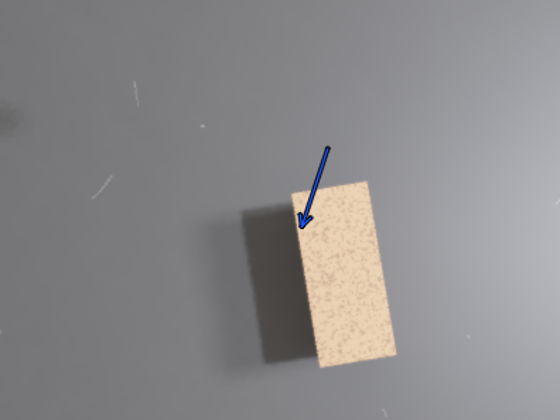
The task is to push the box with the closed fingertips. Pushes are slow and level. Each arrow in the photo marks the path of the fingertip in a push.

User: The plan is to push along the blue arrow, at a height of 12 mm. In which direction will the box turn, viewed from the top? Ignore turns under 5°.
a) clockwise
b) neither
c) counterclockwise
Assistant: c
